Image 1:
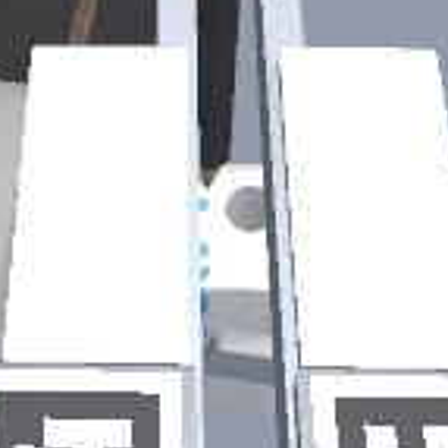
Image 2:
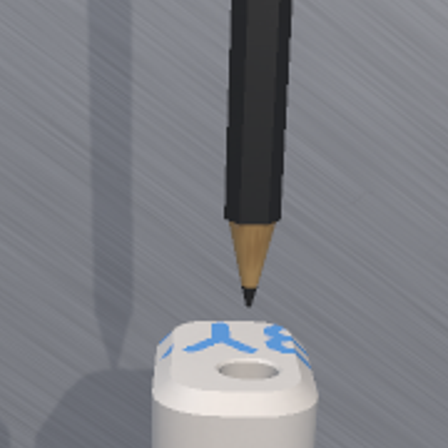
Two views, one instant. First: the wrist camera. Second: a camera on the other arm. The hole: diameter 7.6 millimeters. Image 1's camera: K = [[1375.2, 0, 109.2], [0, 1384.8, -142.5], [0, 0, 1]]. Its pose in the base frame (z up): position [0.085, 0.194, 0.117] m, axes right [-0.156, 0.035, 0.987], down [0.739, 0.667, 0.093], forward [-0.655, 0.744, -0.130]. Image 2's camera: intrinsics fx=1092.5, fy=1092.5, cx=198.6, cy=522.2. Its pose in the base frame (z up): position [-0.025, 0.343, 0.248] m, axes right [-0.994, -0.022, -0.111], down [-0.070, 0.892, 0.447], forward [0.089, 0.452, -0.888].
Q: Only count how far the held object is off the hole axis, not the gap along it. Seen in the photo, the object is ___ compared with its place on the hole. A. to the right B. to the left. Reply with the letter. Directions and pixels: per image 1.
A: B
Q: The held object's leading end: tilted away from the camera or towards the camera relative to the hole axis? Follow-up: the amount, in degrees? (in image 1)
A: 0°
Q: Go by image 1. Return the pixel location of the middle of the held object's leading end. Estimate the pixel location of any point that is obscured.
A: x=207, y=186
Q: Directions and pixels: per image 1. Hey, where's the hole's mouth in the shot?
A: x=249, y=207
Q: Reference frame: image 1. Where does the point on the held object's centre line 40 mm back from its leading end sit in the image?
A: x=213, y=33
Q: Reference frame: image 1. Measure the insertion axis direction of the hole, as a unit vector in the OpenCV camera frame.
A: [0.03, 0.67, 0.74]
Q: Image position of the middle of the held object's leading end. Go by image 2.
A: x=248, y=306
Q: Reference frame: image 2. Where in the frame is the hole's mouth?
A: x=249, y=368
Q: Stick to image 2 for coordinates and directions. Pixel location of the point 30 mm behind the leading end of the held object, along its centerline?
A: x=259, y=53
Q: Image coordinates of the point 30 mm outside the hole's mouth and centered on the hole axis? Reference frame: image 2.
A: x=260, y=116
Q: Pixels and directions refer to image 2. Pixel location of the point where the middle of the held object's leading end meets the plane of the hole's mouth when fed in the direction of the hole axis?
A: x=246, y=351
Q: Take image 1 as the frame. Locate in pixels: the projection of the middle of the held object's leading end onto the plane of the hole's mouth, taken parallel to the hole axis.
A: x=206, y=206
